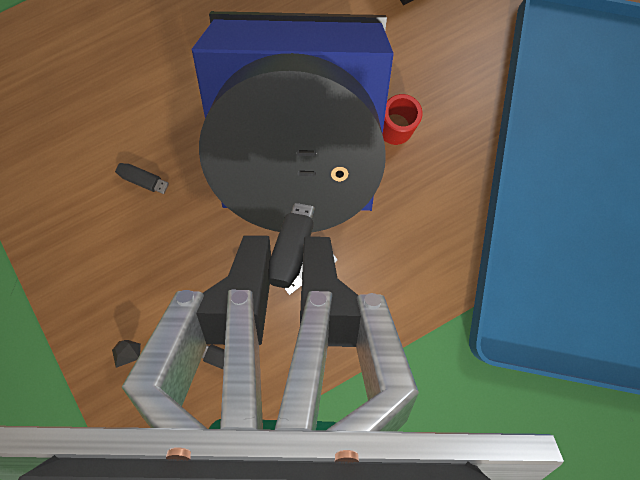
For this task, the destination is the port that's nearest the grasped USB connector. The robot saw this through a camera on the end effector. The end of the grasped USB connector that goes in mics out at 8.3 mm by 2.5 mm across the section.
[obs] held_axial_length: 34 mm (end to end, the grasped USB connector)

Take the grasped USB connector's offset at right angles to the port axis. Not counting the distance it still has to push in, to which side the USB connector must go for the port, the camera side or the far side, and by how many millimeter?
To the camera side, 1 mm.

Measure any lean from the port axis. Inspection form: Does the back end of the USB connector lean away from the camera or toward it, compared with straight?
The back end leans 13° away from the camera.

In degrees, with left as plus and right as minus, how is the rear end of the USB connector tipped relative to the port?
+11°

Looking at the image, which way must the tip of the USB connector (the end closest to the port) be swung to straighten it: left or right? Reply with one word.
left
